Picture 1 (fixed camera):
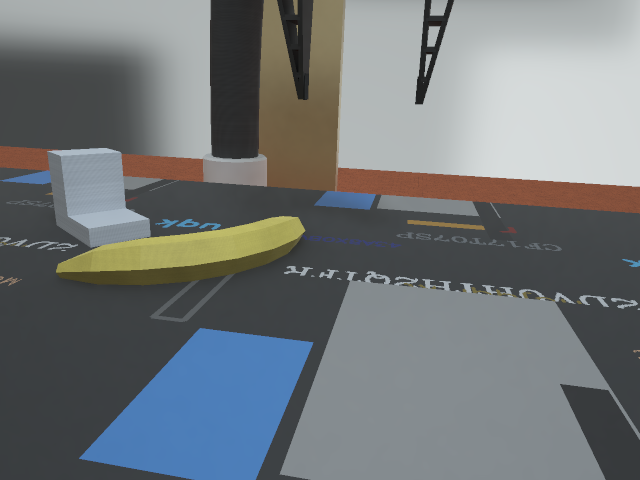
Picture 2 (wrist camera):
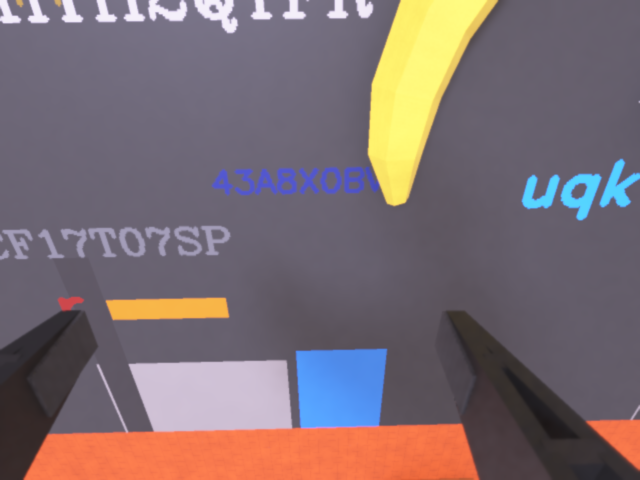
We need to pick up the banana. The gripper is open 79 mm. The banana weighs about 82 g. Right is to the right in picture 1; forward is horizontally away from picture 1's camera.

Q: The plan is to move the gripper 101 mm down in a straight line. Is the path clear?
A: No
